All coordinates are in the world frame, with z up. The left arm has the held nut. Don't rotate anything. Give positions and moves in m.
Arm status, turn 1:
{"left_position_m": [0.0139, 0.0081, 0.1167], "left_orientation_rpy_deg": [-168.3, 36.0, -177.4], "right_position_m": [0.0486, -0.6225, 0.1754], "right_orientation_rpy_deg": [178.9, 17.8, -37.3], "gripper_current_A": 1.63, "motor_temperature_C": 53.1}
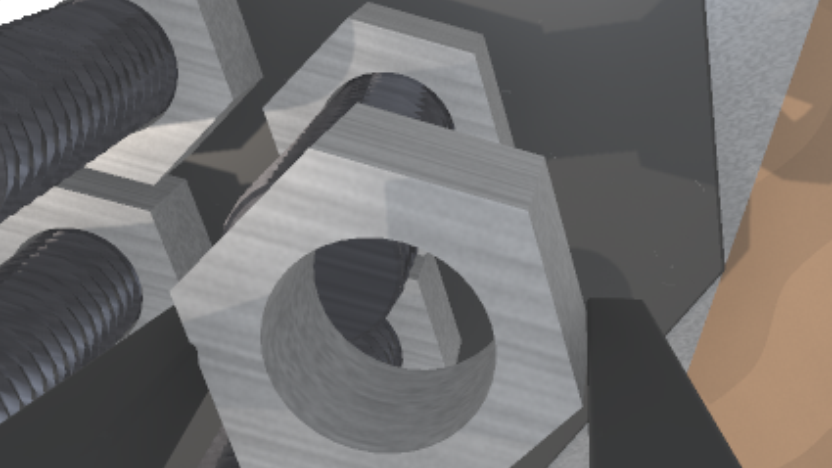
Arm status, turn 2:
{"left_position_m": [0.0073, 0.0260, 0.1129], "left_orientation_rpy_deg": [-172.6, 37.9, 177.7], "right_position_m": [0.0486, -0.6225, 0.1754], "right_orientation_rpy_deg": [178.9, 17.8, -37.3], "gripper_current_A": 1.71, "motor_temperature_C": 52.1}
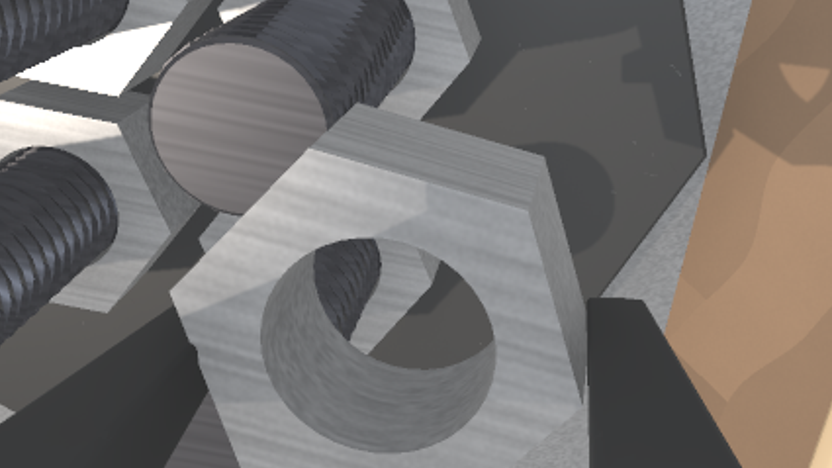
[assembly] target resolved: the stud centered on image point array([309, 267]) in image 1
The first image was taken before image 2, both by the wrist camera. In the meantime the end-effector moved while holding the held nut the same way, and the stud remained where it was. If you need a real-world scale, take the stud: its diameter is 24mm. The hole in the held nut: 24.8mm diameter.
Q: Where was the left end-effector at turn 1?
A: [0.0139, 0.0081, 0.1167]
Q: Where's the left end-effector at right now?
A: [0.0073, 0.0260, 0.1129]
